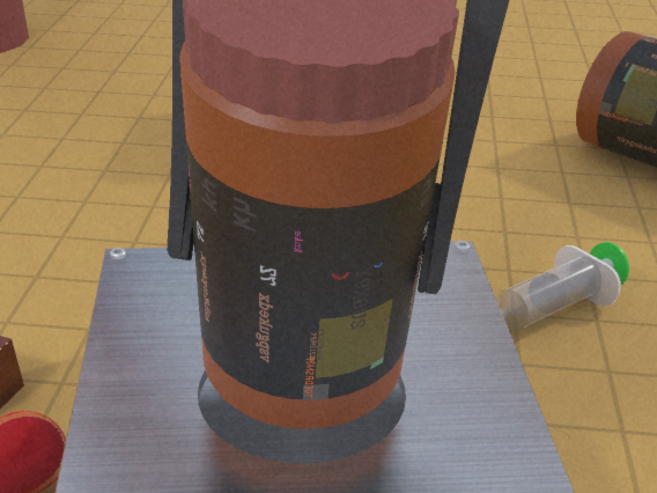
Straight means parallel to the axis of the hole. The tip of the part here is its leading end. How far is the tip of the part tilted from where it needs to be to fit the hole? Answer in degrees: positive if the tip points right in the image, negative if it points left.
-2°
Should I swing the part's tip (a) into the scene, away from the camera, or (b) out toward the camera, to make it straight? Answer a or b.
b
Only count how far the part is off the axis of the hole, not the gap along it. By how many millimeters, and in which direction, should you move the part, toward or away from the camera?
6.2 mm toward the camera
